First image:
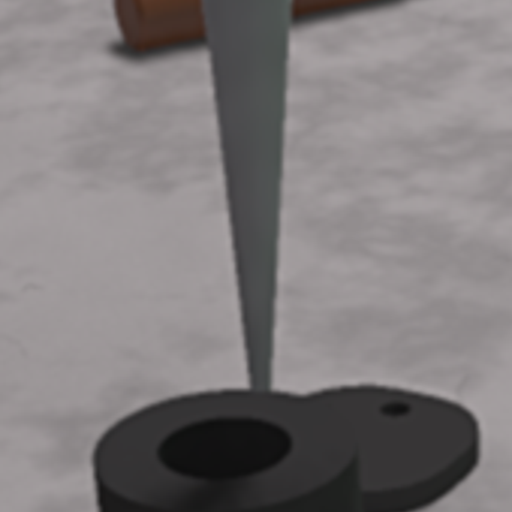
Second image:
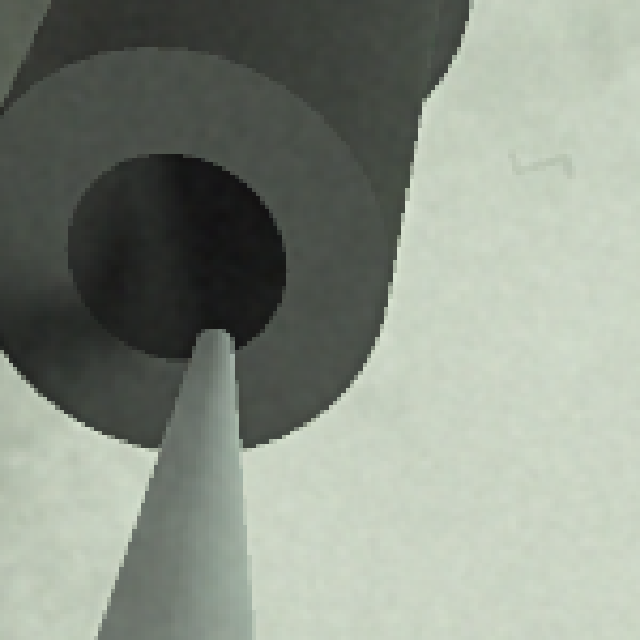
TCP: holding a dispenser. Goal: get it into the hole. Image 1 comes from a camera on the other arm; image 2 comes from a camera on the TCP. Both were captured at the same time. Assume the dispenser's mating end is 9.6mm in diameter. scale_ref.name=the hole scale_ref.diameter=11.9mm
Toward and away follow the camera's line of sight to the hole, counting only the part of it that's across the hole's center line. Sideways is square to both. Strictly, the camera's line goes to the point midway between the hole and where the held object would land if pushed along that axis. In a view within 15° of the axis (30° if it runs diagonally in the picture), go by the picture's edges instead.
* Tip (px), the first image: (260, 387)
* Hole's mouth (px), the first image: (224, 447)
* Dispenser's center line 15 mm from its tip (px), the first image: (254, 220)
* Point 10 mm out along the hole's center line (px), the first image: (215, 342)
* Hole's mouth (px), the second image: (177, 259)
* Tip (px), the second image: (214, 344)
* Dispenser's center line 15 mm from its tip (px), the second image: (199, 470)
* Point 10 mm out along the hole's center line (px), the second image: (153, 335)
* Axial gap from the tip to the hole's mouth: 5 mm
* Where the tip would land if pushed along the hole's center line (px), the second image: (226, 304)
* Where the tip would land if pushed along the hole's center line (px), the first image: (265, 442)
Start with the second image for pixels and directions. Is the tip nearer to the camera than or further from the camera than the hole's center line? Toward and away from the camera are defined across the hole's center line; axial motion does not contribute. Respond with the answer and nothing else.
Further
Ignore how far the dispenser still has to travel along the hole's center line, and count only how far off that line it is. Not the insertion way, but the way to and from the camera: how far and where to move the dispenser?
2 mm closer to the camera
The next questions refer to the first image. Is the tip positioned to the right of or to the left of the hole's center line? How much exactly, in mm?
4 mm right
